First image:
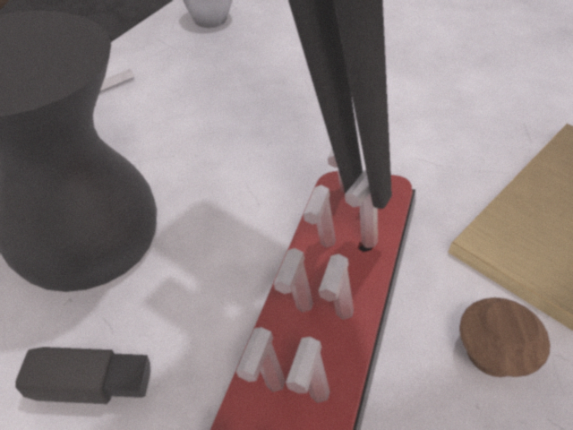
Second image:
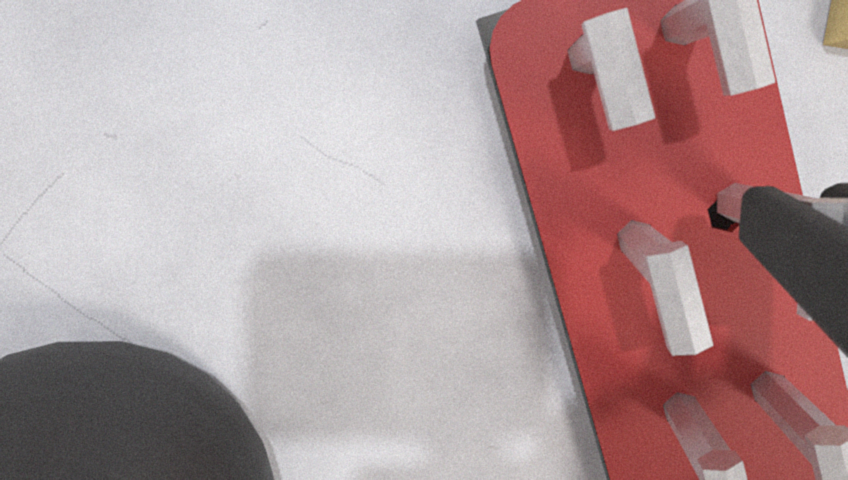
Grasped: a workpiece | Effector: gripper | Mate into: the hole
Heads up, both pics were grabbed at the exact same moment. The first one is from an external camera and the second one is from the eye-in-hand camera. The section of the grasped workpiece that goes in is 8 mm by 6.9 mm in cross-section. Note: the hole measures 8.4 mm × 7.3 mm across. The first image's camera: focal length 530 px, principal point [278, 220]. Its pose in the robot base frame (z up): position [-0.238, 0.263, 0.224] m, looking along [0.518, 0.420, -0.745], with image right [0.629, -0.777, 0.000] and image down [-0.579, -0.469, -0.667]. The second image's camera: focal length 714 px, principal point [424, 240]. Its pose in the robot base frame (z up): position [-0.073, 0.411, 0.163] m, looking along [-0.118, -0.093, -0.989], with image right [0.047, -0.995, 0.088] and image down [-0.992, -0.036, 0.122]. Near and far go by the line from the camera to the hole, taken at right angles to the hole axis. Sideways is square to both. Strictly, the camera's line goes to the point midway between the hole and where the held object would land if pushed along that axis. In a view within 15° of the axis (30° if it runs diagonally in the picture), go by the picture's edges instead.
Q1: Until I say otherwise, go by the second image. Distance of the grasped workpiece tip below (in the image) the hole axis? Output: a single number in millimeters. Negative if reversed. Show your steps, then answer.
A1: Leading end at [733, 201], hole at [726, 213]
Gap along the axis ≈ 0.3 mm
Pushed straight in, it lands at [733, 201]
Its miss has a component of 13.7 px up in the image
Scale that way ≈ 4.9 px/mm
Offset = 13.7 / 4.9 = 2.8 mm
=> -2.8

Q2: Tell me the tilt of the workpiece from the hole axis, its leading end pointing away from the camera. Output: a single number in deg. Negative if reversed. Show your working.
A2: If it were straight, the workpiece would be seen about 19° from end-on
It's seen about 20° from end-on
Its back end leans 20 - 19 = 1° away from the camera, so its leading end points toward the camera
=> -1

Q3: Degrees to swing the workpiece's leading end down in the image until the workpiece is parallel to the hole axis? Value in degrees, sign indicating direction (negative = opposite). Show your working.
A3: Leading end at [733, 201]
10 mm back along its center line: [752, 206]
If it were straight, that would be at [750, 208]
The difference has a component of 2.4 px up in the image
At about 5.28 px/mm, that's 2.4 / 5.28 = 0.5 mm
Its back end leans asin(0.5 / 10) = 3° that way, so its leading end points down in the image
=> -3

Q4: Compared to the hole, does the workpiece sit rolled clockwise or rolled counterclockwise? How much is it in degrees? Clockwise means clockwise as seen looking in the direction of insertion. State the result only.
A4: clockwise, 14°
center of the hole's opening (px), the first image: [365, 246]
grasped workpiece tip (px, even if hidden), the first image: [369, 243]
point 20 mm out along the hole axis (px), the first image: [361, 217]
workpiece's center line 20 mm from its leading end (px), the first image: [368, 213]
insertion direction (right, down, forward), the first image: [0.19, 0.70, 0.69]
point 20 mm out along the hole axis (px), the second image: [761, 229]
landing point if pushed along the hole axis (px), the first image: [369, 243]

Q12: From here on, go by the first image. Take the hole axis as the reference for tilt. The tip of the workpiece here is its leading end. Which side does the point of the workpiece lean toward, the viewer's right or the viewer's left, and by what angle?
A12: The viewer's left, 3°
